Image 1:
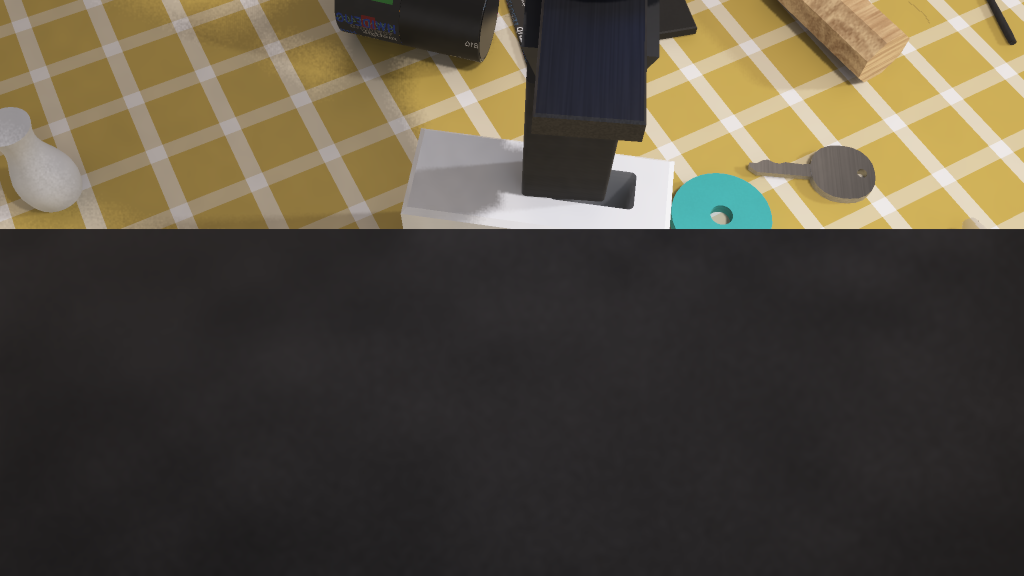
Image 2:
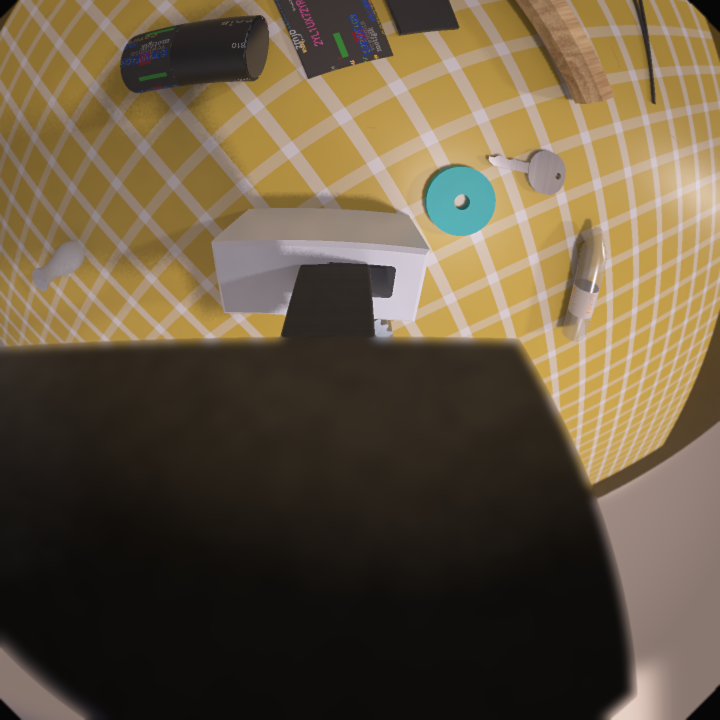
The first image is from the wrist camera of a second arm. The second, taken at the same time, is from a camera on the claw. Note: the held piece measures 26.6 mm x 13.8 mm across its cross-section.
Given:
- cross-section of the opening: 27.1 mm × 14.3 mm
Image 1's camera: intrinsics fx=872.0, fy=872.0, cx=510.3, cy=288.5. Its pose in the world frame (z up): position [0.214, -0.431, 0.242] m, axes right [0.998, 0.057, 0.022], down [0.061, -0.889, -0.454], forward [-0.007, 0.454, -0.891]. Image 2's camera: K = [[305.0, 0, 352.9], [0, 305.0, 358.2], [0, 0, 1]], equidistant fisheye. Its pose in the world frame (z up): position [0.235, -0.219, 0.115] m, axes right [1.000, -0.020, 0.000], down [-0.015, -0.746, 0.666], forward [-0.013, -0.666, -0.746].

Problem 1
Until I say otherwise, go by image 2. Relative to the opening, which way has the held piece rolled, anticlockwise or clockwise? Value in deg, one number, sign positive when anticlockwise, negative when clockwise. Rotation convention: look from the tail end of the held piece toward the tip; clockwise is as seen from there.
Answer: 4

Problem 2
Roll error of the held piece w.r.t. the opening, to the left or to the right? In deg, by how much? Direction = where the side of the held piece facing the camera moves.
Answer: left, 4°

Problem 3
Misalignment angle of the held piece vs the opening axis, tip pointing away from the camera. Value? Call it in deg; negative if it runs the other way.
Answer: -5

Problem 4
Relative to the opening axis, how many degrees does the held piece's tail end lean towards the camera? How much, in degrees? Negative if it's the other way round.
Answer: -5

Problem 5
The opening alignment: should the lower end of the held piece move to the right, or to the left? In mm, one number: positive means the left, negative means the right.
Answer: -9.5

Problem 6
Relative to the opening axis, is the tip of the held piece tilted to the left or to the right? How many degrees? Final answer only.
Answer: 0°

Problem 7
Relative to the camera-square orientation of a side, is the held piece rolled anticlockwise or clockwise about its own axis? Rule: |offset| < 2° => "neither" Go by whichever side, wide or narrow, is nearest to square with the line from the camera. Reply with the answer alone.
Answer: anticlockwise
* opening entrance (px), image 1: (593, 185)
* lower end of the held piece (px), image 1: (564, 179)
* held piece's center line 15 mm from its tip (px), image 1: (567, 155)
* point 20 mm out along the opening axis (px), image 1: (600, 148)
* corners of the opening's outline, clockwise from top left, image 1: (553, 162), (636, 173), (633, 210), (548, 198)
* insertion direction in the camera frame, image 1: [-0.02, 0.45, 0.89]
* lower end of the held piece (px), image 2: (335, 279)
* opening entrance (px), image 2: (359, 280)
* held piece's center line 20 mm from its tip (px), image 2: (331, 311)
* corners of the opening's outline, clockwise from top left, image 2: (325, 261), (396, 266), (391, 298), (324, 294)
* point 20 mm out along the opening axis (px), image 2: (360, 307)
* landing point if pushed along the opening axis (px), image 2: (335, 278)
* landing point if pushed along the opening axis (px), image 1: (563, 181)

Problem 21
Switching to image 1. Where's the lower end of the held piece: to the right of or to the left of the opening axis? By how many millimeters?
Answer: left, 9.5 mm

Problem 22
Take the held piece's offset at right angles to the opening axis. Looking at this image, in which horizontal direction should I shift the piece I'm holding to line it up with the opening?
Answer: To the right.
